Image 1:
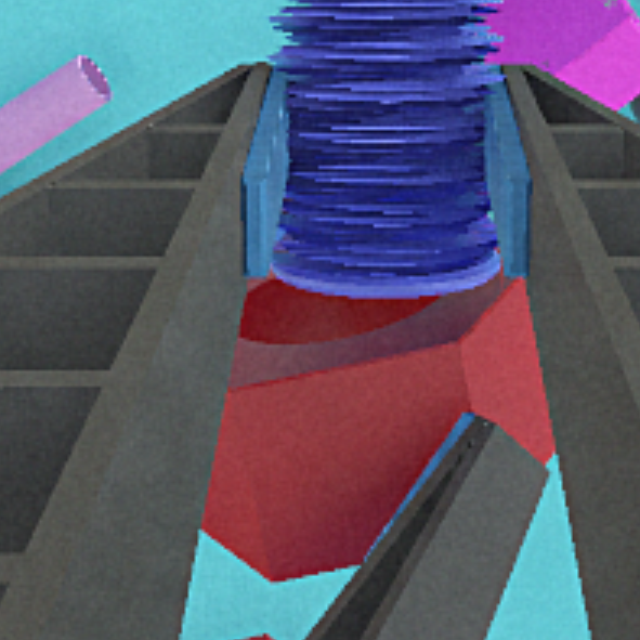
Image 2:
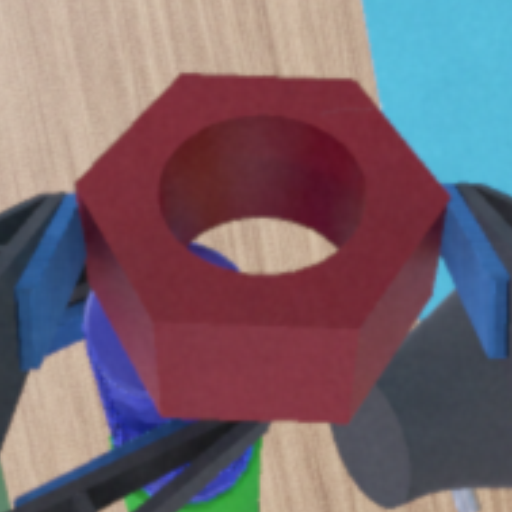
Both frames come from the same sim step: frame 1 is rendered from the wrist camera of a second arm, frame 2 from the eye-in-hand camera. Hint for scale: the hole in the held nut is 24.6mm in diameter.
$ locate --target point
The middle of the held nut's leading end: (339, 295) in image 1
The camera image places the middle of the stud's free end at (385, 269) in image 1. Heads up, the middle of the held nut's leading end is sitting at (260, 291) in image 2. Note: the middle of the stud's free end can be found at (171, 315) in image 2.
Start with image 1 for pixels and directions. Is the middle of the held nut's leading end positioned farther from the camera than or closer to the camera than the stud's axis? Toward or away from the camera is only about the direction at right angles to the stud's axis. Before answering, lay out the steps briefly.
Image 1: leading end at (339, 295), stud at (385, 269)
Image 2: leading end at (260, 291), stud at (171, 315)
Let g be the gap along the axis, d the offset away from image 1's camera, and s the offset to the right in image 1
s ≈ -4.8 mm
In image 1 it looks 2.7 mm out along the axis: 0.97 g - 0.24 d = 2.7
In image 2 it looks 11.9 mm across the axis (right is positive): 0.93 d - 0.36 s = 11.9
Solving: g = 5.5 mm, d = 10.9 mm
Final answer: farther

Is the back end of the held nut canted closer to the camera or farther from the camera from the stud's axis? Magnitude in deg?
farther, 6°

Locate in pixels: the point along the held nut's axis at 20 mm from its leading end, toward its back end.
(374, 465)

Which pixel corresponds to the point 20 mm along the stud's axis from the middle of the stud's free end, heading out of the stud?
(384, 464)

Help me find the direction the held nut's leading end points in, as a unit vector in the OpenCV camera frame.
[-0.18, -0.97, -0.18]

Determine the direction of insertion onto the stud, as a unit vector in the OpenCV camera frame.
[0.00, -1.00, -0.07]

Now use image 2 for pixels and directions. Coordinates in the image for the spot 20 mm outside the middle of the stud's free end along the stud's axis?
(163, 251)

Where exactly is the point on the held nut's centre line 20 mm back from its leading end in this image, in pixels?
(262, 192)

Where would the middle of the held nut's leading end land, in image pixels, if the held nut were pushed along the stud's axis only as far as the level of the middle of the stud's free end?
(260, 307)

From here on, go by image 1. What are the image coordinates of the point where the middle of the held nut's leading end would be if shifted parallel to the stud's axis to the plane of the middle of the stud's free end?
(339, 245)

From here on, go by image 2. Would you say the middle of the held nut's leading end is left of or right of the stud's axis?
right

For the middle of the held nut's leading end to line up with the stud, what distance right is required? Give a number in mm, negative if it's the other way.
-11.9
